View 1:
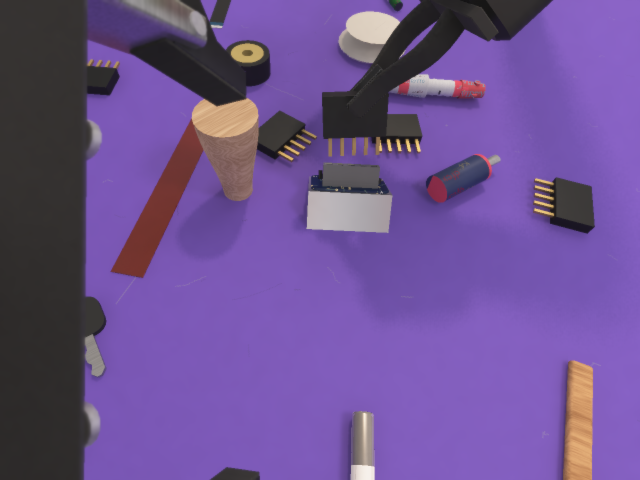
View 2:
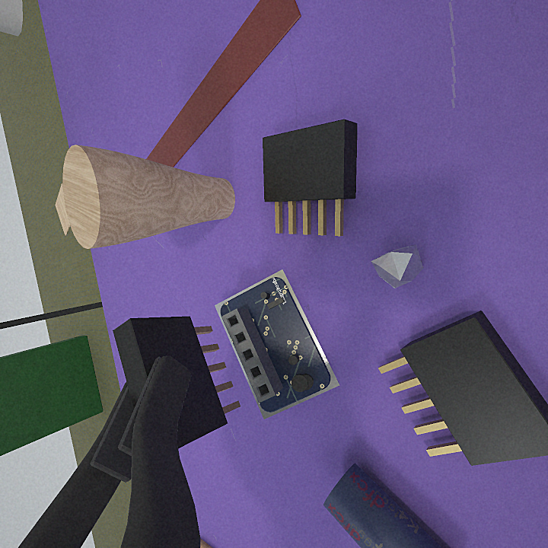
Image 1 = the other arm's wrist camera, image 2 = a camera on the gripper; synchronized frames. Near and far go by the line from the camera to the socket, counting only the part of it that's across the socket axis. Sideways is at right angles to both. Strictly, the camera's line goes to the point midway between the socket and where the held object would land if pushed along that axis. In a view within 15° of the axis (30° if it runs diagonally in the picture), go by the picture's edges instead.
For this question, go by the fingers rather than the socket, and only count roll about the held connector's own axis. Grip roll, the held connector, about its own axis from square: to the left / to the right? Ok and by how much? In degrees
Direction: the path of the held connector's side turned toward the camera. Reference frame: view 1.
3° left

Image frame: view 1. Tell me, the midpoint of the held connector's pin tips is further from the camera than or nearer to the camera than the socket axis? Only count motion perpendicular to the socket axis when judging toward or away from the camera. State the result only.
Nearer

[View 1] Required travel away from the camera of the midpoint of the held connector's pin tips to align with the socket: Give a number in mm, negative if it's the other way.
8.3

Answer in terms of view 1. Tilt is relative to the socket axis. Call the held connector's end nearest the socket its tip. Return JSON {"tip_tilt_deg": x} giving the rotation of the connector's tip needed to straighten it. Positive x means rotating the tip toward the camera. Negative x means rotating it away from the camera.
{"tip_tilt_deg": 14}

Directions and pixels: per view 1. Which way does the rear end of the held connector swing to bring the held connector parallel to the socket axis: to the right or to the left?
Right

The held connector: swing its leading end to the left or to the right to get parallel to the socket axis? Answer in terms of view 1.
Left

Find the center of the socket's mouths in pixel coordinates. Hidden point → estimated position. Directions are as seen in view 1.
(351, 165)

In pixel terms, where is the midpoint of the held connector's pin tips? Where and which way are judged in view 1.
(353, 154)

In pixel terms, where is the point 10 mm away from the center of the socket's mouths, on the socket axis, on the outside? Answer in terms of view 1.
(352, 150)

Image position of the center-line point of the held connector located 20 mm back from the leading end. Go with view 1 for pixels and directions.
(354, 126)

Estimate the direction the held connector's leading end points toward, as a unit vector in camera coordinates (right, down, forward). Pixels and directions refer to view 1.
[0.04, 0.80, 0.60]

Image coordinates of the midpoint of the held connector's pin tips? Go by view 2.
(223, 365)

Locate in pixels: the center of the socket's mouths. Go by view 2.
(247, 354)

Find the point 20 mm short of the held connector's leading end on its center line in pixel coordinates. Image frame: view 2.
(188, 374)

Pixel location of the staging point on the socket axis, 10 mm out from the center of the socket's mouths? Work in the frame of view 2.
(239, 357)

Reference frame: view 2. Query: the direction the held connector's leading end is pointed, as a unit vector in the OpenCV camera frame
[0.48, 0.09, 0.87]

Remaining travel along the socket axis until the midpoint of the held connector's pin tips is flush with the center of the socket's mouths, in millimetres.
9.0 mm

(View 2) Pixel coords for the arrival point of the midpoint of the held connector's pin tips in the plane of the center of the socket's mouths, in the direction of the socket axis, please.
(231, 362)

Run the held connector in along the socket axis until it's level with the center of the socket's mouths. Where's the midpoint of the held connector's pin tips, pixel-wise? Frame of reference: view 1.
(352, 167)
